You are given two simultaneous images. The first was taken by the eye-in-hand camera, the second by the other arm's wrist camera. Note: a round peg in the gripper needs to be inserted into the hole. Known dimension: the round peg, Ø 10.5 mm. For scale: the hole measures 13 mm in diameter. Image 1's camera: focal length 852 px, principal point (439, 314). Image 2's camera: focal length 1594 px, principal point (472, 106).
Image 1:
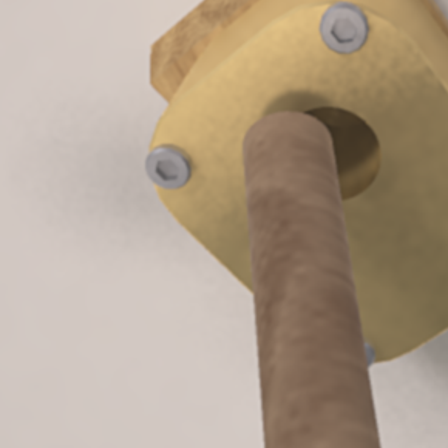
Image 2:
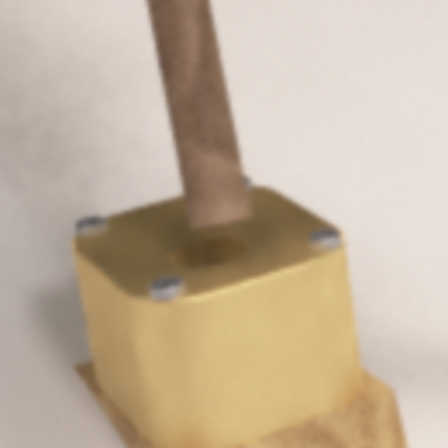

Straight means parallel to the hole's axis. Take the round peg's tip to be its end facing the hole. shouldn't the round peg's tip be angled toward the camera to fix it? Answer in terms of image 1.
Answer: no
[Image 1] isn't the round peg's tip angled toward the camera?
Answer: yes
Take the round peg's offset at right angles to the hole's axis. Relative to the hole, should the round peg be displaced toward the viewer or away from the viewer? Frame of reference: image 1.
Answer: Away from the viewer
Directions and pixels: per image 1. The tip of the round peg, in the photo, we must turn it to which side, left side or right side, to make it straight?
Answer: right
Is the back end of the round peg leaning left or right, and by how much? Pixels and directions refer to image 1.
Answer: Right, 13°
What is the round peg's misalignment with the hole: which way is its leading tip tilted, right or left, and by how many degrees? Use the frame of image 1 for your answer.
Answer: Left, 13 degrees
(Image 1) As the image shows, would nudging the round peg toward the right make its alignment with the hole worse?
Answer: No
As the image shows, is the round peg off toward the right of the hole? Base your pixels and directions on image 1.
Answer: No
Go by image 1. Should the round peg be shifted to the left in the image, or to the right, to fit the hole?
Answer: It should be shifted to the right.
